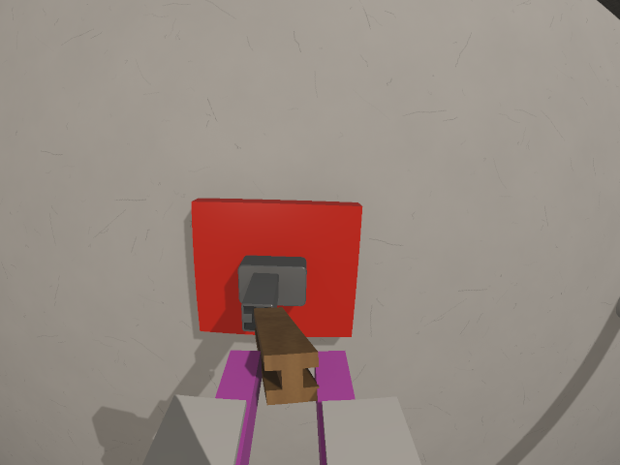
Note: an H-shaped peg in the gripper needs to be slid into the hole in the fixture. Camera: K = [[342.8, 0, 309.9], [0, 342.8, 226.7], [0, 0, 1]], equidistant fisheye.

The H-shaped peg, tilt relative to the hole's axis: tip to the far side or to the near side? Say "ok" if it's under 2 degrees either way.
far side
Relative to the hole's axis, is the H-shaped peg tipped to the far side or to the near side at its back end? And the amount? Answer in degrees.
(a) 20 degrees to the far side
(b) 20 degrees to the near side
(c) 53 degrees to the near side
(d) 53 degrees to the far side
b
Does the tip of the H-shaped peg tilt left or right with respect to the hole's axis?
left
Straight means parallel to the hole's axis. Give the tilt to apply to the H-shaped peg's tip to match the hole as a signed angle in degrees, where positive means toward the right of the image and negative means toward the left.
+5°
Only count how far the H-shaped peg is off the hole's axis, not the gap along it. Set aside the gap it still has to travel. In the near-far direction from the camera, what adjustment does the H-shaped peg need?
Move it farther from the camera.
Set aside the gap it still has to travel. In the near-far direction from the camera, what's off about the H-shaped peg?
It's too near the camera.
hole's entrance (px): (257, 318)
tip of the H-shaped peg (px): (268, 321)
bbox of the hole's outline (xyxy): [243, 305, 271, 331]
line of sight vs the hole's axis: 29 degrees
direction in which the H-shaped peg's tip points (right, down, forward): [-0.19, 0.09, 0.98]
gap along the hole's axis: 9.8 mm
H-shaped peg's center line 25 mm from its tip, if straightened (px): (264, 347)
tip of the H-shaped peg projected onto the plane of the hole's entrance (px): (270, 313)
